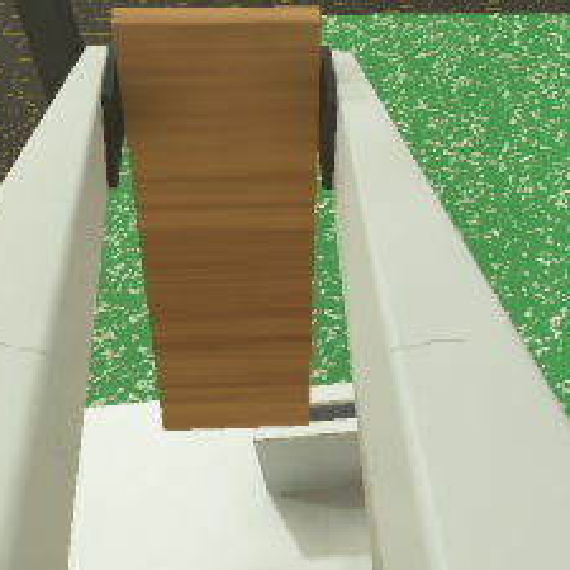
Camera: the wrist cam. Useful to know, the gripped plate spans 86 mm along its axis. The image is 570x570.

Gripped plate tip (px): (236, 420)
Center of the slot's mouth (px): (346, 408)
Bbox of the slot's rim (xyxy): [277, 394, 416, 423]
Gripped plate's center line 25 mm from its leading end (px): (232, 330)
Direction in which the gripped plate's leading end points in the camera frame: [-0.06, 0.64, 0.76]
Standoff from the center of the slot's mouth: 0.011 m
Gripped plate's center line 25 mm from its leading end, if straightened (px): (203, 308)
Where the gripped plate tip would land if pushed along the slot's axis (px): (248, 463)
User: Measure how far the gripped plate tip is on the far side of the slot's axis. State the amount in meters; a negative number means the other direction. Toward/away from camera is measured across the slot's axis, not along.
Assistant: -0.007
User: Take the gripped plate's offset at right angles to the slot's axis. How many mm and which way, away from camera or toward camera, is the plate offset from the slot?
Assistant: 7 mm toward the camera.
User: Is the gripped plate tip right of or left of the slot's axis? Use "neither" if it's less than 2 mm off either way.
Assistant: Left
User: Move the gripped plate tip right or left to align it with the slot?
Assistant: Right
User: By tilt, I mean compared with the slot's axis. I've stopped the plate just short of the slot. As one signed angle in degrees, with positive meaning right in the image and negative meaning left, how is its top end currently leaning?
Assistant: 8°
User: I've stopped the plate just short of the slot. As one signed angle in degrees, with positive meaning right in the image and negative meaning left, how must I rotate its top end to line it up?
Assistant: -8°
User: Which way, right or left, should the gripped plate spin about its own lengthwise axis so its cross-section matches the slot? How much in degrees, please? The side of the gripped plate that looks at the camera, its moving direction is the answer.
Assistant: Left, 5°
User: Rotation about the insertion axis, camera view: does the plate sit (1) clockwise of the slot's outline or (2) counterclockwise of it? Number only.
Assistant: 2
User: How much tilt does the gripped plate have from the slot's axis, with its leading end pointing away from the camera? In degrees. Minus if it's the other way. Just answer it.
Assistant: 14
